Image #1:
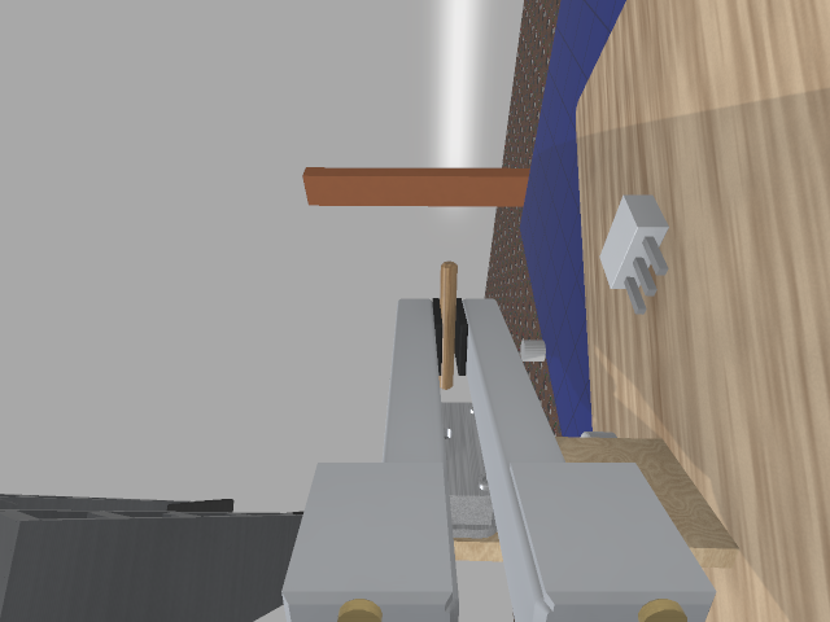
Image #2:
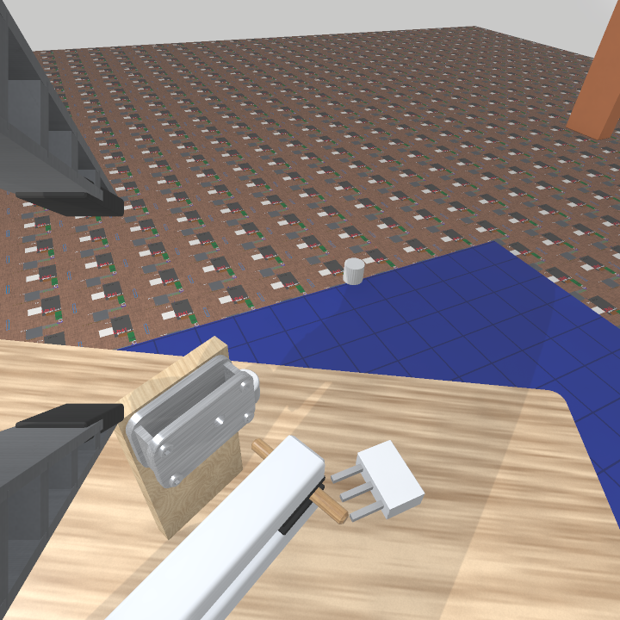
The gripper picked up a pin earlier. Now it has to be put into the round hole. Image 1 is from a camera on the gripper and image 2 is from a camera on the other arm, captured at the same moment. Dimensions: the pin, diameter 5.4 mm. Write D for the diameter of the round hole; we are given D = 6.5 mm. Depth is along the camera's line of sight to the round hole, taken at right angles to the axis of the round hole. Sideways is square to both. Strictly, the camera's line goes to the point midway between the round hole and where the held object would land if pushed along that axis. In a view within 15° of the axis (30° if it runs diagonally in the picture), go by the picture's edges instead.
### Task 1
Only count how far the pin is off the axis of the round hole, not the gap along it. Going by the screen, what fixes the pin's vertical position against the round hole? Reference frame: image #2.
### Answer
Bring it lower
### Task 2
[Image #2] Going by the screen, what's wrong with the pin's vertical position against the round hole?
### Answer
It's high
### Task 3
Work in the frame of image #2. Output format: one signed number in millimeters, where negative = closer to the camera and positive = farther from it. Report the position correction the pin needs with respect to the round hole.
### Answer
-1.0
